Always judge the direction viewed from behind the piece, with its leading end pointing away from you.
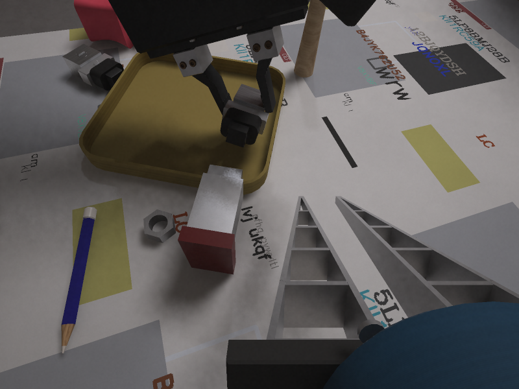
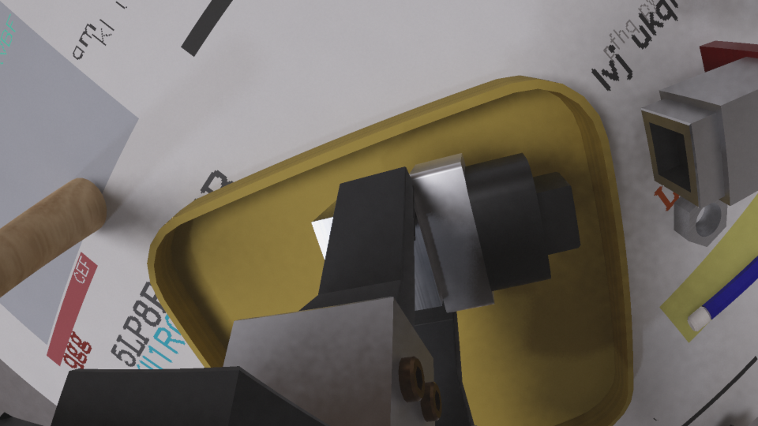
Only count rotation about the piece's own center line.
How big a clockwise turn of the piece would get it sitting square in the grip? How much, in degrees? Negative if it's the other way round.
30
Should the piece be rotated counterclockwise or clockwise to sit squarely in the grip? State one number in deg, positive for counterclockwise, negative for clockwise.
-30
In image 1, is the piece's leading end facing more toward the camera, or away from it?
Toward
